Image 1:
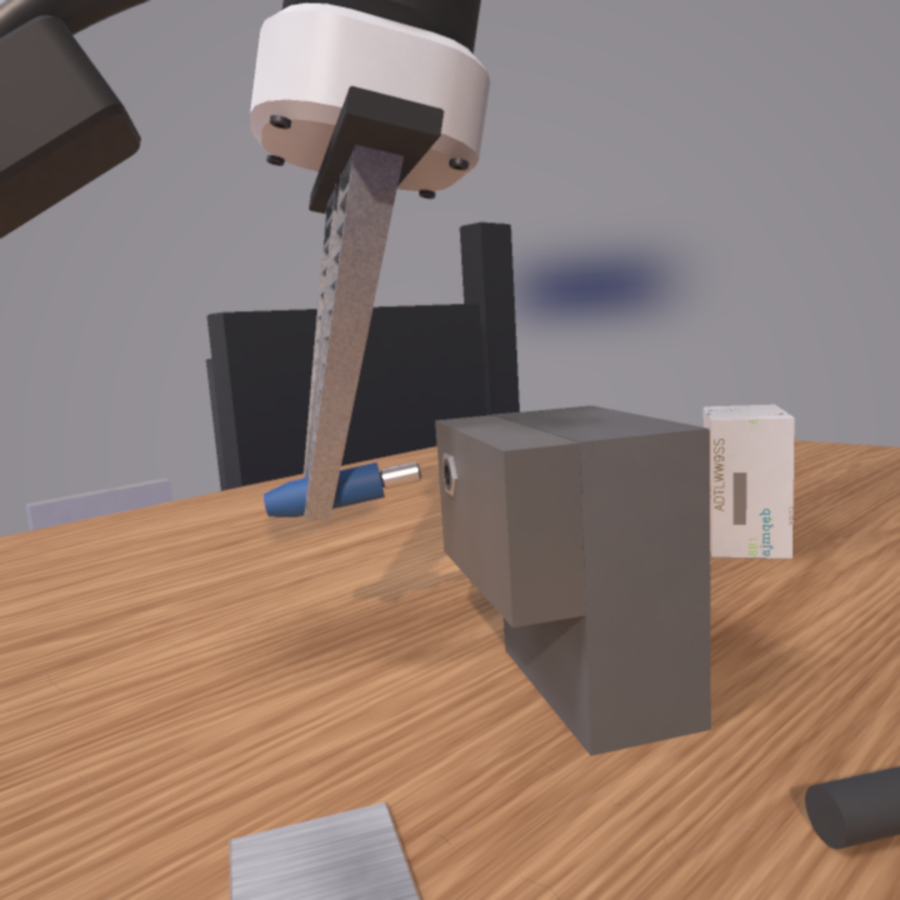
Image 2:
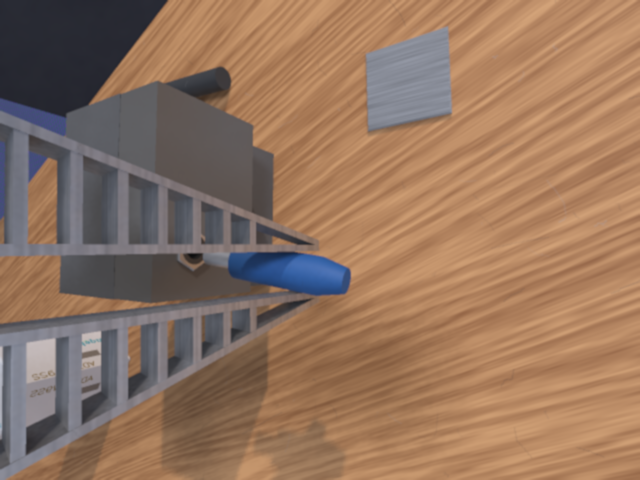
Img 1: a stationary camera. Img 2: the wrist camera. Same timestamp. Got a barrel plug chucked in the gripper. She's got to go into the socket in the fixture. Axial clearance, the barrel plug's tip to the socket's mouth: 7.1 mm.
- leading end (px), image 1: (420, 470)
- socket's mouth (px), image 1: (447, 474)
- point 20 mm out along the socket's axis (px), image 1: (375, 482)
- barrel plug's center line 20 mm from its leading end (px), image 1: (348, 487)
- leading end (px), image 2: (207, 254)
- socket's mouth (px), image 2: (194, 249)
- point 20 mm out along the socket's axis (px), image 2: (245, 249)
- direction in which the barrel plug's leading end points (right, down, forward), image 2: [-0.91, -0.14, 0.39]
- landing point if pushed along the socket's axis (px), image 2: (190, 254)
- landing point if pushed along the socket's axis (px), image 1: (445, 468)
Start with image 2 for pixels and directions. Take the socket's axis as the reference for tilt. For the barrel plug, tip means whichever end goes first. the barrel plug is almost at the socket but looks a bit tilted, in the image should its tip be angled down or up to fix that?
its tip should be angled down.
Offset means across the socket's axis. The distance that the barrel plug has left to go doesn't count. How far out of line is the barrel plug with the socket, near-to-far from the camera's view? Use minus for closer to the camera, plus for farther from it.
-2 mm
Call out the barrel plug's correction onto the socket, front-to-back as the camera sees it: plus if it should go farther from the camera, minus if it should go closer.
+2 mm
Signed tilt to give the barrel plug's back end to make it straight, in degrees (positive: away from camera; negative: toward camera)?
-8°
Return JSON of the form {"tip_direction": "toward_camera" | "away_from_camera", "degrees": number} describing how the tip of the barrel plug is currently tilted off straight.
{"tip_direction": "toward_camera", "degrees": 8}
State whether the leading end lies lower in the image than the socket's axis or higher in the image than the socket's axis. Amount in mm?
1 mm lower
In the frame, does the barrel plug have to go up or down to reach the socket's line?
It has to go up in the frame.
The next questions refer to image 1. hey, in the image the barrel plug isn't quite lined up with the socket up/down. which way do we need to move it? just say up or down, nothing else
down
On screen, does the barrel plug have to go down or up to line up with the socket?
Down
